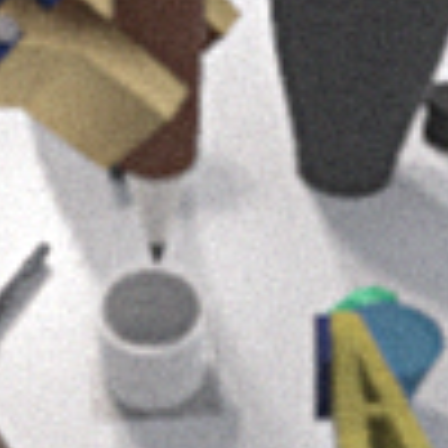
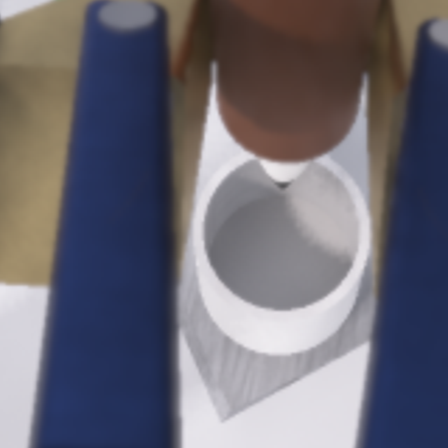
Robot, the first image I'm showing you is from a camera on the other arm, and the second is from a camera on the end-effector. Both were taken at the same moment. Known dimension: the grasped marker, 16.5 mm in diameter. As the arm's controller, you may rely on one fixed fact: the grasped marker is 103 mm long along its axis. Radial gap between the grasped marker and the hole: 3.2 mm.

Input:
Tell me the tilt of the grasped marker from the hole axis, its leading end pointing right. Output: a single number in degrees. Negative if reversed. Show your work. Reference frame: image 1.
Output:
Leading end at (157, 260)
50 mm back along its center line: (157, 83)
If it were straight, that would be at (157, 82)
The difference has a component of 0.1 px right
At about 5.53 px/mm, that's 0.1 / 5.53 = 0.0 mm
Its back end leans asin(0.0 / 50) = 0° that way
So: 0
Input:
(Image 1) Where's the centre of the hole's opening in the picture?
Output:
(151, 307)
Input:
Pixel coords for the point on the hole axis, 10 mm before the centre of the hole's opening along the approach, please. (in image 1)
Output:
(150, 279)
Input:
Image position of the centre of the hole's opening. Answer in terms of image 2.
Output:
(281, 229)
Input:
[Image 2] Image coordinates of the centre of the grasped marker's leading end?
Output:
(282, 183)
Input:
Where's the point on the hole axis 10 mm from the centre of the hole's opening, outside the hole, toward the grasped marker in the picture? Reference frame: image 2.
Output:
(282, 209)
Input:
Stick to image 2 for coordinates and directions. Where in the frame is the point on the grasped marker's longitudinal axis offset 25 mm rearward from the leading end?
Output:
(286, 117)
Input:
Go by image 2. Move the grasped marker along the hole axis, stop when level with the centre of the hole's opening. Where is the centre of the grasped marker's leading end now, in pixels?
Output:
(280, 219)
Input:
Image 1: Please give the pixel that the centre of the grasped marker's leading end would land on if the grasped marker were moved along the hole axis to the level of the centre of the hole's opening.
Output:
(157, 308)
